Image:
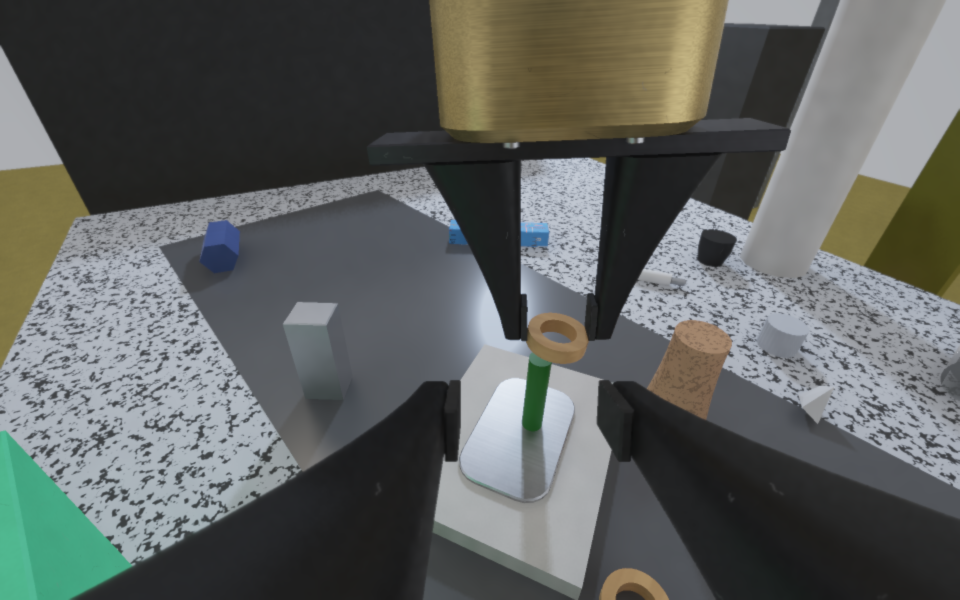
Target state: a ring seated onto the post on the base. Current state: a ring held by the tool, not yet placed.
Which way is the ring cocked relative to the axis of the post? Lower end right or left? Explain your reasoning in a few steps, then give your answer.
Lower end at (555, 343)
10 mm back along its center line: (560, 323)
If it were straight, that would be at (558, 323)
The difference has a component of 2.3 px right
At about 2.63 px/mm, that's 2.3 / 2.63 = 0.9 mm
Its rear end leans asin(0.9 / 10) = 5° that way, so its lower end points left
Final answer: Left

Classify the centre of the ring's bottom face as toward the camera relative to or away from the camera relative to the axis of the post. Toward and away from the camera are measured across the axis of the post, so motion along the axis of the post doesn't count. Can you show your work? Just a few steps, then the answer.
Lower end at (555, 343), post at (540, 358)
Gap along the axis ≈ 11.5 mm
Pushed straight on, it lands at (551, 364)
Its miss has a component of 4.3 px toward the camera
Scale that way ≈ 1.6 px/mm
Offset = 4.3 / 1.6 = 2.7 mm
Final answer: Toward

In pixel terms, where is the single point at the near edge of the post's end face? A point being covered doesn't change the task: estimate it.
(539, 366)

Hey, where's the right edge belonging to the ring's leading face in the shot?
(585, 350)

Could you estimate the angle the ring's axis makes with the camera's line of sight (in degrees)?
52

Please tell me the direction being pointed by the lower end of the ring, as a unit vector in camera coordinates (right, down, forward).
[-0.11, 0.82, 0.57]
